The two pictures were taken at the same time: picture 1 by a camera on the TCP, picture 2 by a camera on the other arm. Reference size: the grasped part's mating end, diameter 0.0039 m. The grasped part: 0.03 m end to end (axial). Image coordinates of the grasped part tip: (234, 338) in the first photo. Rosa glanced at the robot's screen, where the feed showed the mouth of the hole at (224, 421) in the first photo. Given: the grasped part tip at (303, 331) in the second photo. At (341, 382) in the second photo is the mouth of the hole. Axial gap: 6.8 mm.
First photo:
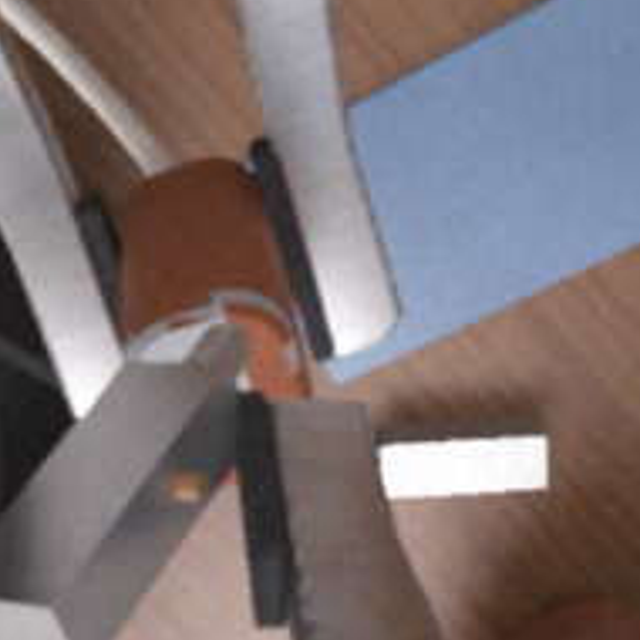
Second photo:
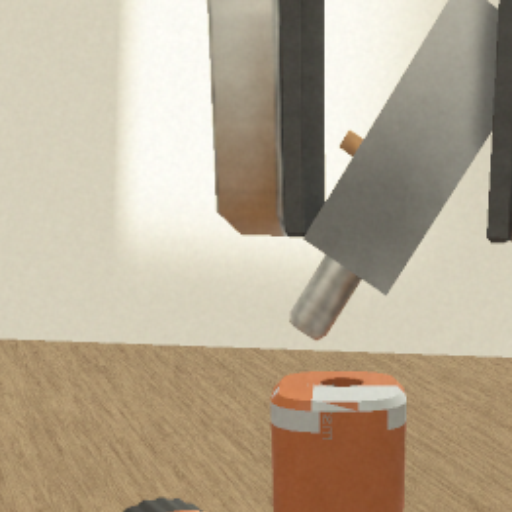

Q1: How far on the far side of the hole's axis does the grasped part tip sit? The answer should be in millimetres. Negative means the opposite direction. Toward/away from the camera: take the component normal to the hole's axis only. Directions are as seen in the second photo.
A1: -10.2
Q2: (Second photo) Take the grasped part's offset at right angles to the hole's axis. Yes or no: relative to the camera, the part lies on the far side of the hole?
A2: No
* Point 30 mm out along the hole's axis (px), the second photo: (342, 57)
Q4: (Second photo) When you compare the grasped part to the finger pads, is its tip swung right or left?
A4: Left
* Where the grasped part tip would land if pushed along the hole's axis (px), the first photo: (228, 296)
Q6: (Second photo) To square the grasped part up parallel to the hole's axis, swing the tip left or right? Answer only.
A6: Right
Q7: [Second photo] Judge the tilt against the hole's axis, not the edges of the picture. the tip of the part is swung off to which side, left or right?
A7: left
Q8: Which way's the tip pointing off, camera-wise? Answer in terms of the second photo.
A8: Toward the camera.
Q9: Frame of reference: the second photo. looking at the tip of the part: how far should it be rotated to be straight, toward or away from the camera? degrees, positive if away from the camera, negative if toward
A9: +4.7°
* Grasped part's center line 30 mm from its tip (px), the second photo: (494, 26)
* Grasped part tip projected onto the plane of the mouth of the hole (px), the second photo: (304, 404)
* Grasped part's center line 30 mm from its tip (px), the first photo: (17, 630)
